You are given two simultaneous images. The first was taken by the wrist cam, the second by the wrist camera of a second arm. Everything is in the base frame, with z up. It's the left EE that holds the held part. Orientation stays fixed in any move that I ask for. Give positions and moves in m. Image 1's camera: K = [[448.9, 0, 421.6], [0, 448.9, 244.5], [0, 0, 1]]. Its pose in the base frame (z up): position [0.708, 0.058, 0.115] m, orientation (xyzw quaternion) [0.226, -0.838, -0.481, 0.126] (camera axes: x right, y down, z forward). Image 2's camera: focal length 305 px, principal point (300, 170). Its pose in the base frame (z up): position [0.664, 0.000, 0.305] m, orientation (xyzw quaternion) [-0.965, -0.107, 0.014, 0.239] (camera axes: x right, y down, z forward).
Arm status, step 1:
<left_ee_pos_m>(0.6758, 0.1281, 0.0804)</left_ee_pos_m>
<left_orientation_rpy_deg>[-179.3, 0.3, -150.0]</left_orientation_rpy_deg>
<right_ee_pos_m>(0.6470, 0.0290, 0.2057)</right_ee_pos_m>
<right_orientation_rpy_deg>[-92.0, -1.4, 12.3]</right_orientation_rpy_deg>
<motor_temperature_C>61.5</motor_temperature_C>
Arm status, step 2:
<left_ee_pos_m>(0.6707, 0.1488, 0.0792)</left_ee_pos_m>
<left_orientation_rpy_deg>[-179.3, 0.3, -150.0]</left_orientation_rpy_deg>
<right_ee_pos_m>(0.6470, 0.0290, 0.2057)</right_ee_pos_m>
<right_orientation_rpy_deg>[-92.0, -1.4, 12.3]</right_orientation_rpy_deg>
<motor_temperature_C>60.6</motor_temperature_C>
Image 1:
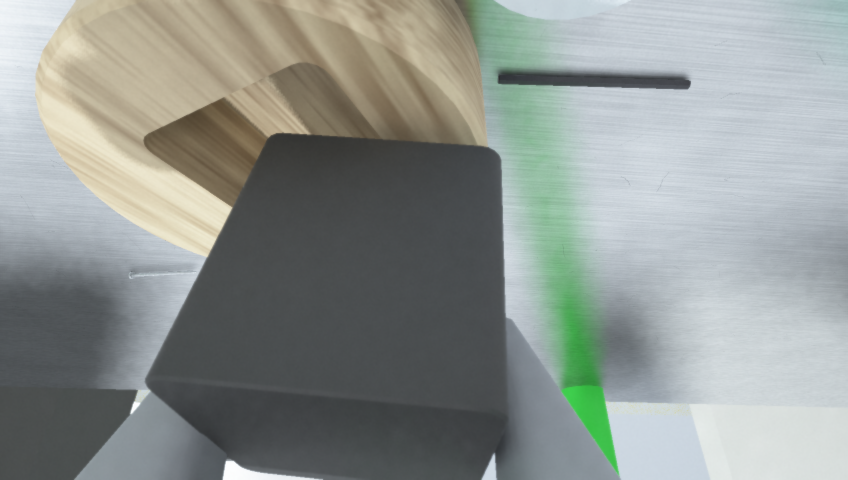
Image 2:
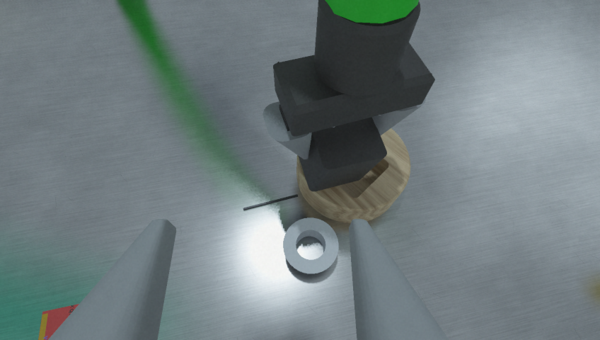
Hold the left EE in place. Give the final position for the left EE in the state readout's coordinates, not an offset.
(0.6707, 0.1488, 0.0792)
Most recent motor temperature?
60.6 C
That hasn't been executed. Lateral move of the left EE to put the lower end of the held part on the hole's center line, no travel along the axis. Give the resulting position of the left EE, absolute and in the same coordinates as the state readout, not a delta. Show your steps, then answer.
Now at (0.6707, 0.1488, 0.0792)
Move by (0.0246, 0.0076, 0.0000)
x: 0.6707 + 0.0246 = 0.6953
y: 0.1488 + 0.0076 = 0.1564
z: 0.0792 + 0.0000 = 0.0792
So: (0.6953, 0.1564, 0.0792)
